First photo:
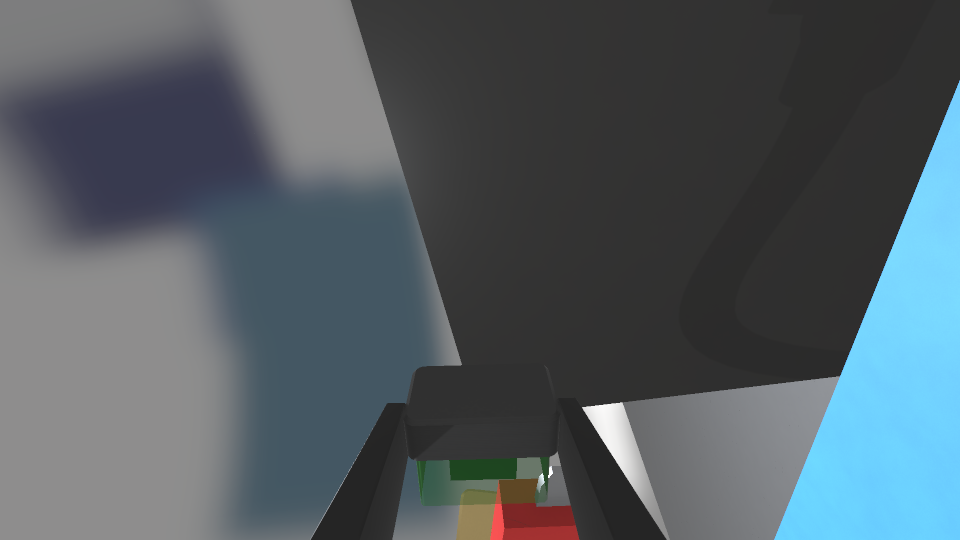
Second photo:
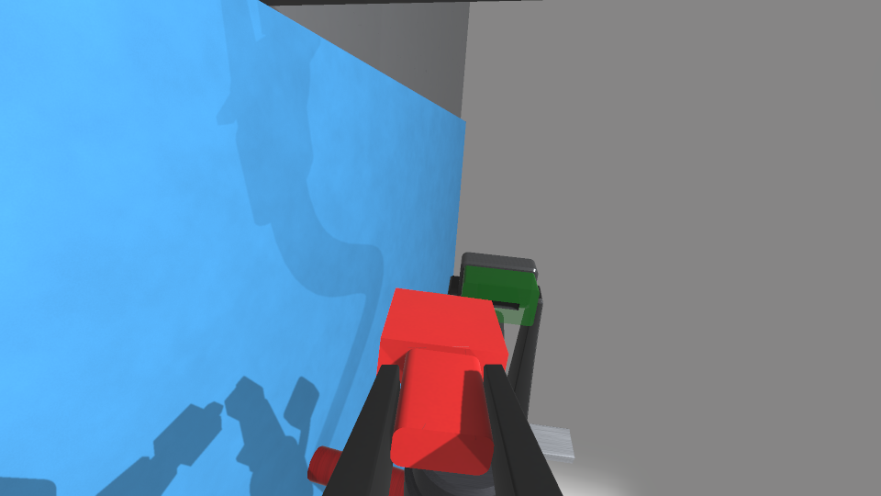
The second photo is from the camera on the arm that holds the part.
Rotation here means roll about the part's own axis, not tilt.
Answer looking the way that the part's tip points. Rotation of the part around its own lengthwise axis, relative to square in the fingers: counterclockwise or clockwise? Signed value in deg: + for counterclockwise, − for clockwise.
-9
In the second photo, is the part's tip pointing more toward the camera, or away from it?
away
